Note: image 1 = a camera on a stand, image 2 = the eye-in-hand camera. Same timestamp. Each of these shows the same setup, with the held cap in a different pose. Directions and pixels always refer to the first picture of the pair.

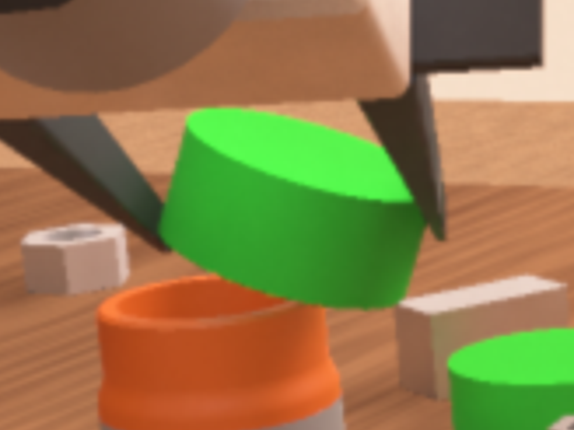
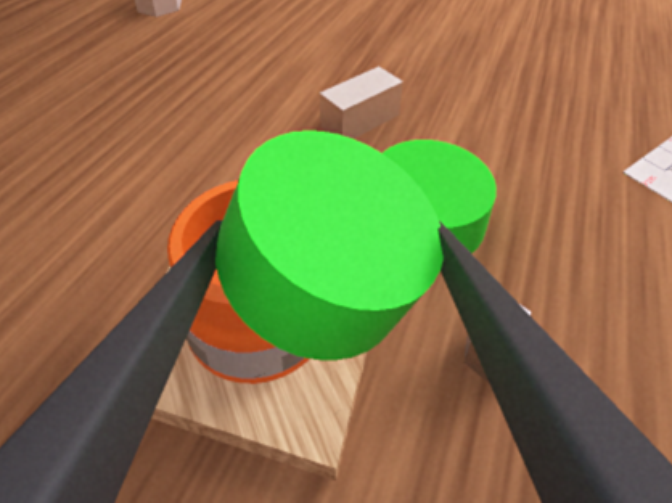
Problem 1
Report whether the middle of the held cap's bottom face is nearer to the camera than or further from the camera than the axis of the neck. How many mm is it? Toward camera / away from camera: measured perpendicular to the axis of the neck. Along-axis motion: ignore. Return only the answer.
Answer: 25.1 mm nearer
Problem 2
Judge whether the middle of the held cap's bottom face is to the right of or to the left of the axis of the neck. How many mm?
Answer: 16.9 mm right
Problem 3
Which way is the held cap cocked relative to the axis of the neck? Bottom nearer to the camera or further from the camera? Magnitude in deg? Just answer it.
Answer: 6° further
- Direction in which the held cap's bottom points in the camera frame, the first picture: [-0.28, 0.90, 0.32]
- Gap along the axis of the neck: 12.0 mm

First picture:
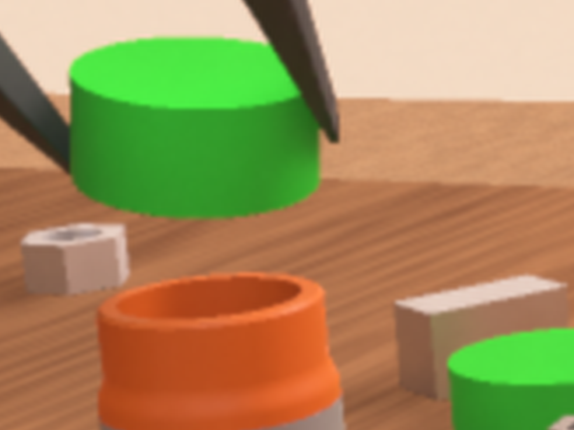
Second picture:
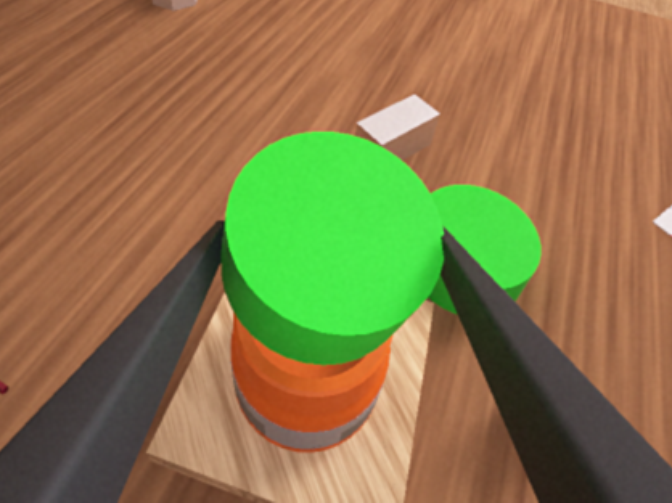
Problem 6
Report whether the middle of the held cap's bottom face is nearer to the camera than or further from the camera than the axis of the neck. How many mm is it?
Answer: 0.4 mm further
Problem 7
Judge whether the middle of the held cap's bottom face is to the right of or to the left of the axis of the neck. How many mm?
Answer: 0.2 mm left
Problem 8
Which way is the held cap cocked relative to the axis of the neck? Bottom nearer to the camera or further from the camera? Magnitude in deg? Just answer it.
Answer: 9° further
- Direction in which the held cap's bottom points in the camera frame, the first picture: [-0.05, 0.91, 0.42]
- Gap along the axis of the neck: 27.4 mm

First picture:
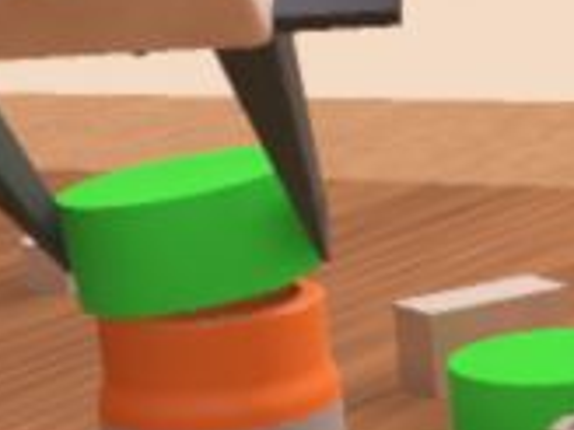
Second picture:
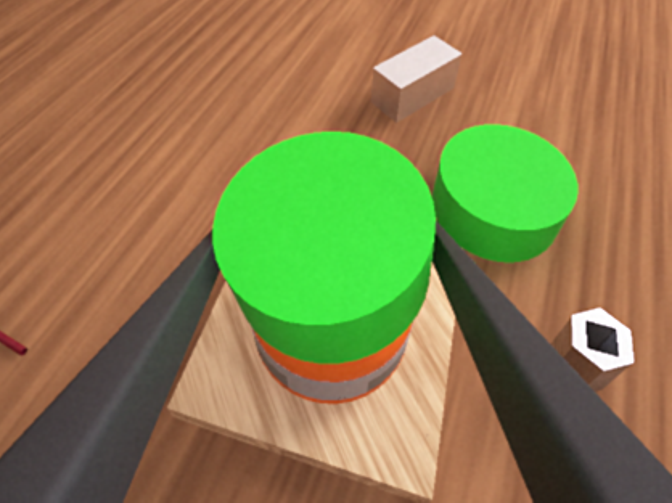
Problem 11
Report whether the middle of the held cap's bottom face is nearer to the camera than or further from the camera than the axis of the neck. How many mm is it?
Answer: 4.9 mm nearer
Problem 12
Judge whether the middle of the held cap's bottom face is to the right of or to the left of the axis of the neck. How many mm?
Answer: 1.3 mm left
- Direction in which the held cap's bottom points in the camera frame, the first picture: [0.17, 0.94, 0.28]
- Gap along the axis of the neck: 4.6 mm

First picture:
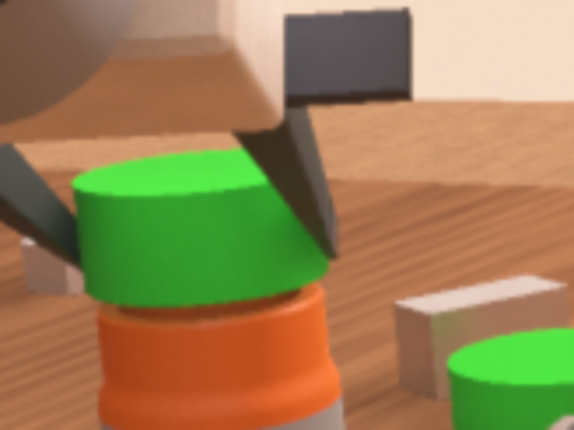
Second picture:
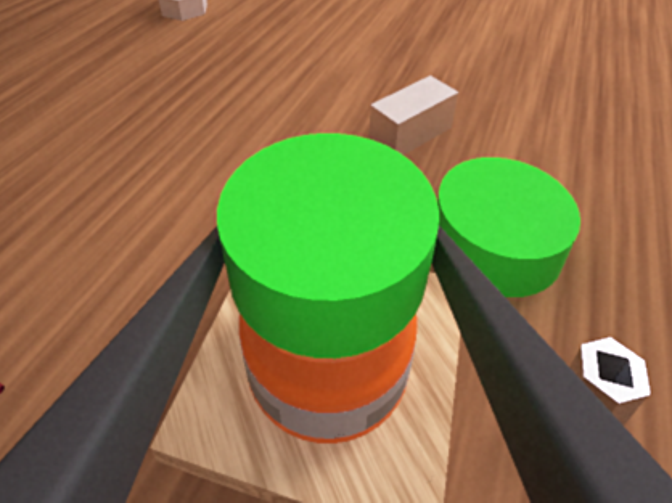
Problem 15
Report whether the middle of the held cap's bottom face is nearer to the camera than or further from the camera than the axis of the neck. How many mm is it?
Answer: 0.0 mm
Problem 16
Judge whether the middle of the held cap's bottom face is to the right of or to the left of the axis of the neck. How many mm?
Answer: 0.0 mm
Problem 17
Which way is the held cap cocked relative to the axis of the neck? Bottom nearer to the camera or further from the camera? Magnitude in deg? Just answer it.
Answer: 0°
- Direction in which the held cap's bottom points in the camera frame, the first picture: [0.07, 0.96, 0.28]
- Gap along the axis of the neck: 4.3 mm

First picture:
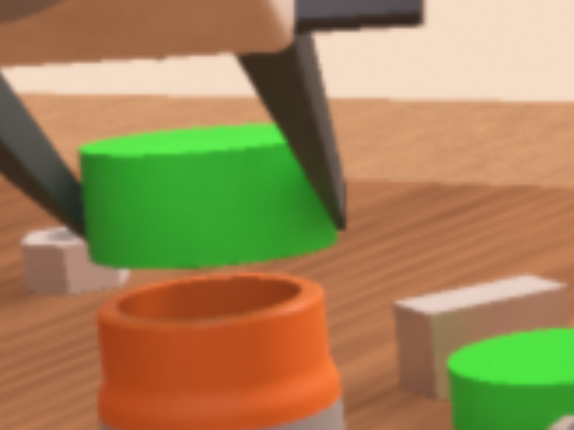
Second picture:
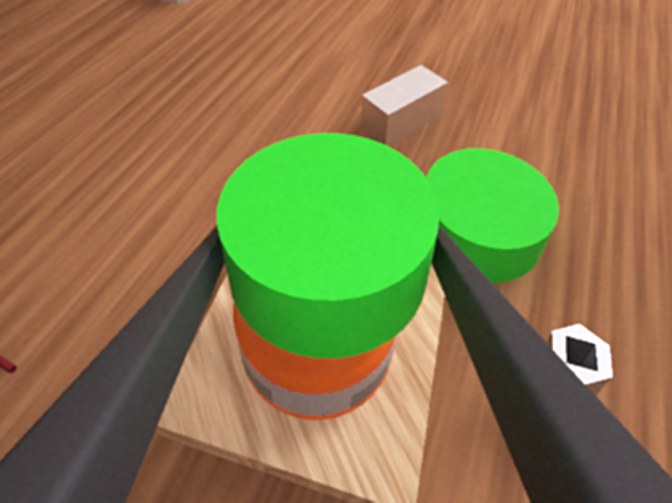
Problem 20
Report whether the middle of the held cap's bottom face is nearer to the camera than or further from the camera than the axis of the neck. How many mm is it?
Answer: 7.5 mm nearer
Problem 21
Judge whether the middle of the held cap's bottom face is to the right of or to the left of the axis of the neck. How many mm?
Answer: 2.1 mm right
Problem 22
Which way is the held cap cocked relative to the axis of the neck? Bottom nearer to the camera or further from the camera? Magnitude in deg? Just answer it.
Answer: 3° nearer
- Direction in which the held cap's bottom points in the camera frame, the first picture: [0.07, 0.97, 0.22]
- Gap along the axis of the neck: 12.3 mm
